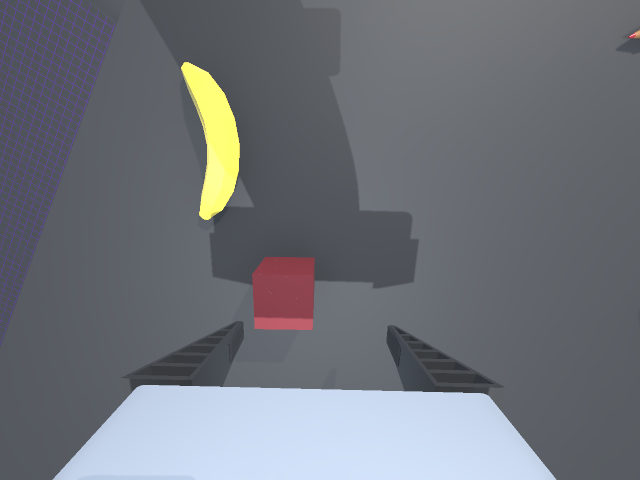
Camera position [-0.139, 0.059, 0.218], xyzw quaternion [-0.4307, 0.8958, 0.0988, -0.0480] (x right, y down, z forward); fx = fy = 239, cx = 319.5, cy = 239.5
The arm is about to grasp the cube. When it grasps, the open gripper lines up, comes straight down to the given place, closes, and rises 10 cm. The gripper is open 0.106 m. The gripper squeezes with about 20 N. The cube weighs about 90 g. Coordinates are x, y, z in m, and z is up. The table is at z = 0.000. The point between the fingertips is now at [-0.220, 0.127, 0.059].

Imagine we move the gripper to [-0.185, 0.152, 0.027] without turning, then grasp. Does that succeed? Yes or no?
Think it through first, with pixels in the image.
Open fingertips: [206, 296] and [330, 299]
Their height above the table: 0.027 m
Way in: clear.
The fingers overlap it by 0.019 m from their tips.
Width at the pads: 0.046 m
Once gripped, the pads press on it head-on.
Weight: about 90 g
Center of mass: [287, 290], 0.006 m horizontally from the middle of where it's gripped
The pads can hold that.
Answer: Yes

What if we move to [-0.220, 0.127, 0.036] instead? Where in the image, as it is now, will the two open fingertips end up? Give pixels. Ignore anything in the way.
[252, 313] and [379, 316]
